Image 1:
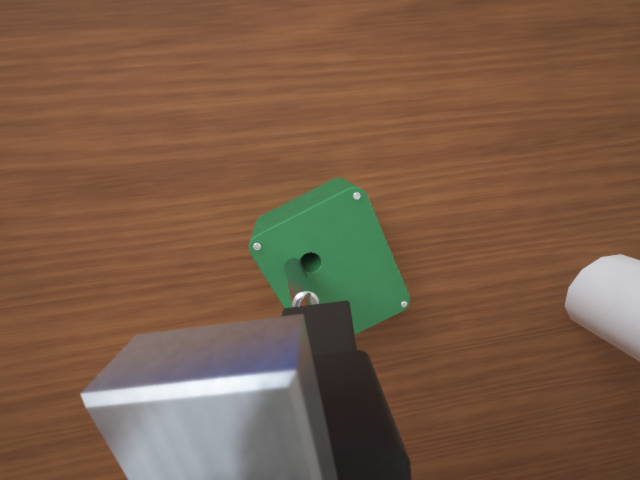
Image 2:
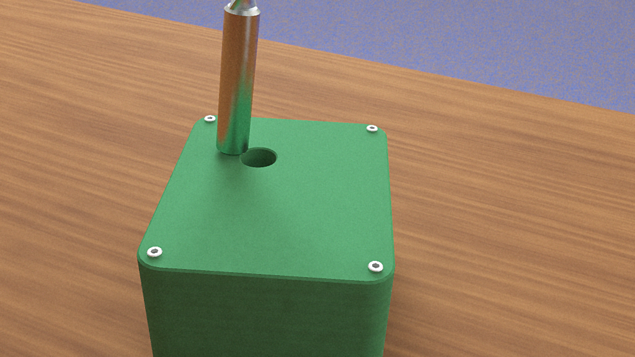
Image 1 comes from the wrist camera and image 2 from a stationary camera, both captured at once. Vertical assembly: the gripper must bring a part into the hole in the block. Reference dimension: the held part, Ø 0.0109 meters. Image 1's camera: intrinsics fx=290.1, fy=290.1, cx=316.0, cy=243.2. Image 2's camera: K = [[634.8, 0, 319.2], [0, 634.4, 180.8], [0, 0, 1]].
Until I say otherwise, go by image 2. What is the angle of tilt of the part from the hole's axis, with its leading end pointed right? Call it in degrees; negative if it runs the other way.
-6
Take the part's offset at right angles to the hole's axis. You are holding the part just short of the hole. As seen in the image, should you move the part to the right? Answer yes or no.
Yes
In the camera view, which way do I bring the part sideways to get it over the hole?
To the right
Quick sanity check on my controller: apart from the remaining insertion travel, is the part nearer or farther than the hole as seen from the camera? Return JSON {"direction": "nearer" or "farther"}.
{"direction": "farther"}
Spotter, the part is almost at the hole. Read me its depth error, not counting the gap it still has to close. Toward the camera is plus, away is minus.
-4.3 mm
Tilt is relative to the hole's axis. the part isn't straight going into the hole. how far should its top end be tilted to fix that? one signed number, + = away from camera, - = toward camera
-3°
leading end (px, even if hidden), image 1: [293, 267]
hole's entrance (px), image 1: [310, 263]
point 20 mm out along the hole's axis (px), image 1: [314, 278]
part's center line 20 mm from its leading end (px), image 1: [297, 279]
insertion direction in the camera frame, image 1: [-0.12, -0.33, 0.94]
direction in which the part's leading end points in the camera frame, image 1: [-0.18, -0.23, 0.96]
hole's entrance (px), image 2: [258, 157]
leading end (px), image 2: [232, 149]
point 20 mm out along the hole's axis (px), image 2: [257, 103]
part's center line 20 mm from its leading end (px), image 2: [236, 95]
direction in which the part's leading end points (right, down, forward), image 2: [-0.14, 0.85, 0.51]
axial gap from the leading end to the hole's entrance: 0.6 mm
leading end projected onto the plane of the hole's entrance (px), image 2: [232, 151]
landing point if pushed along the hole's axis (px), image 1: [293, 266]
